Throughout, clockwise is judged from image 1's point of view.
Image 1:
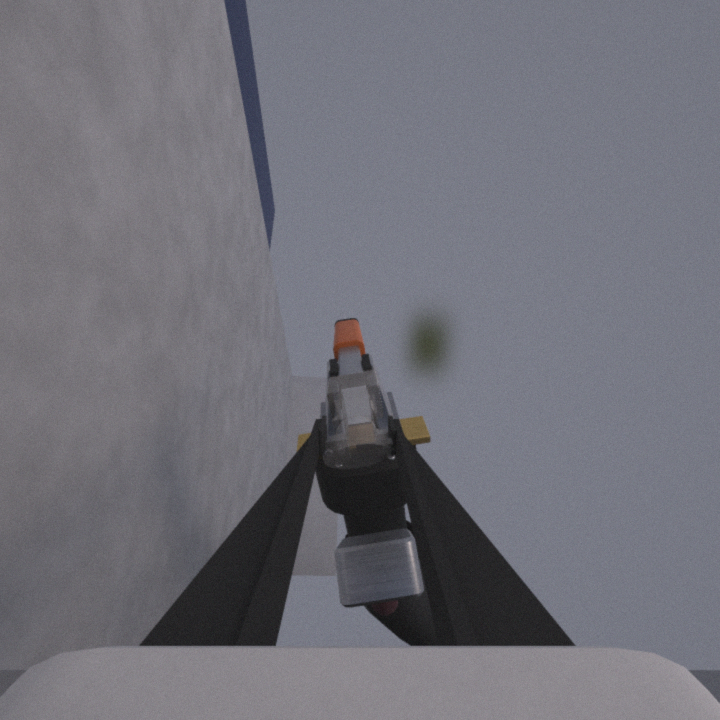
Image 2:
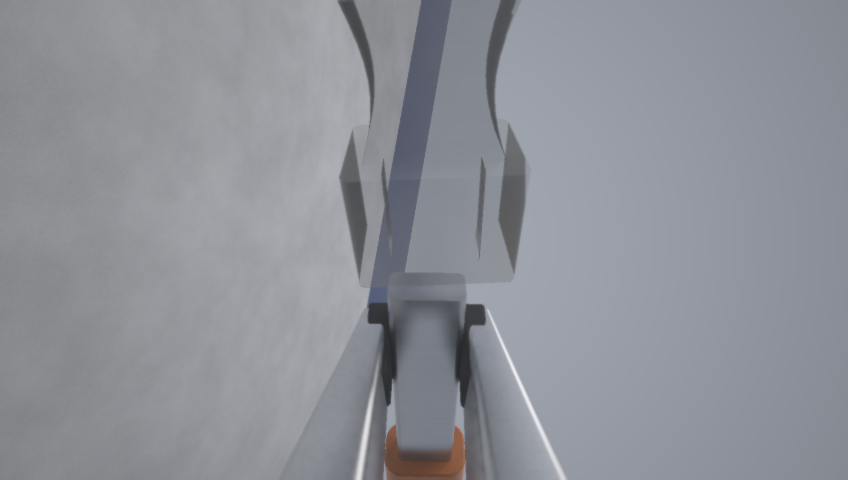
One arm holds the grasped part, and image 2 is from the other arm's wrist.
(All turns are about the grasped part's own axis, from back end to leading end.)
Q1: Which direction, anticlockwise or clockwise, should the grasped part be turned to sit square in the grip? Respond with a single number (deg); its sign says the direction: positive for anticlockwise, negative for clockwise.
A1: -10
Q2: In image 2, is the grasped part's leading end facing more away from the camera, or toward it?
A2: Away
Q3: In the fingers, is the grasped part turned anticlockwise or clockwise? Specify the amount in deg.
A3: Anticlockwise, 10 deg
